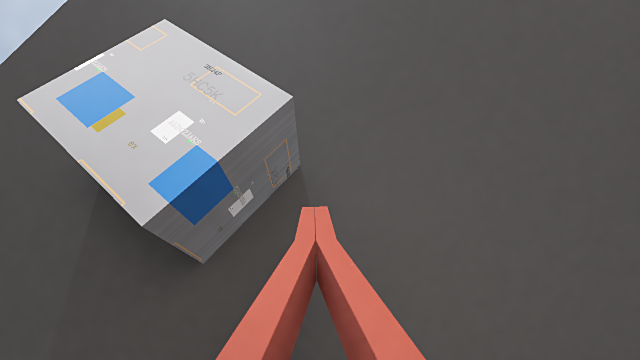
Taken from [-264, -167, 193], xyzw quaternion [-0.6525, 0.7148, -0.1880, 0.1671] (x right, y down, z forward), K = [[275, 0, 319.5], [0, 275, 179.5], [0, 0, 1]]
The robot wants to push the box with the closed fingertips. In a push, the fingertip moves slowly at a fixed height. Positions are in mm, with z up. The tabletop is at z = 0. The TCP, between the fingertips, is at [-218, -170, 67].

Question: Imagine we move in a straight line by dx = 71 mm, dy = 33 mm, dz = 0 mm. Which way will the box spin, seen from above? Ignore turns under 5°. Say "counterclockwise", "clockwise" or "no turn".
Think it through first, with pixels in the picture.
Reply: The push goes from [315, 224] to [250, 117].
In the picture, it goes mostly up.
The center of mass is at [183, 138]. Projected to the push's height, it's at [163, 108].
The push's line passes right of the center of mass.
Pushing up, right of the center of mass, turns it counterclockwise.
Answer: counterclockwise

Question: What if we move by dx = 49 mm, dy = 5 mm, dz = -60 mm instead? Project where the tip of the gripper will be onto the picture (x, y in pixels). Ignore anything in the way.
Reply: [303, 191]

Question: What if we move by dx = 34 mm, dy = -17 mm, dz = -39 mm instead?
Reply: [336, 194]

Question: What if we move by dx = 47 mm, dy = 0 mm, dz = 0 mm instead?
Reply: [308, 145]

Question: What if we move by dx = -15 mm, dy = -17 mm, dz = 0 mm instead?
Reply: [354, 252]
